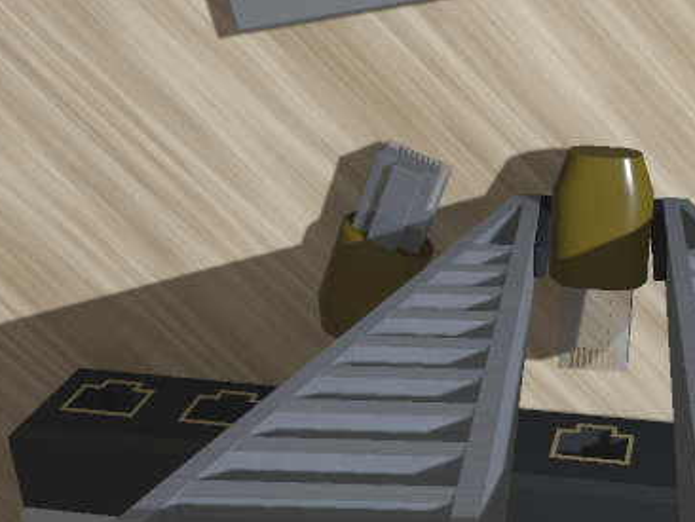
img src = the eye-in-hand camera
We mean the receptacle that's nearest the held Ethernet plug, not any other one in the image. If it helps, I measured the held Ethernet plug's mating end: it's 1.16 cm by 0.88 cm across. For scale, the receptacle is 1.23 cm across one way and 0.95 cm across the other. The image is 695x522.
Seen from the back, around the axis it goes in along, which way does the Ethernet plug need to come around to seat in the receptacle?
Clockwise
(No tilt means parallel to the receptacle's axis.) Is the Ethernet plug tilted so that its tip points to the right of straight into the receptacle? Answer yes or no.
no
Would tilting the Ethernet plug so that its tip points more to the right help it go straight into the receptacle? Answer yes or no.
yes
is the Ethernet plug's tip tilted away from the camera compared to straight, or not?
no
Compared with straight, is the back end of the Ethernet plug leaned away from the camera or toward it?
Away from the camera
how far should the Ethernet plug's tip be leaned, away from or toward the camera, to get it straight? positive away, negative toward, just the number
+7.3°
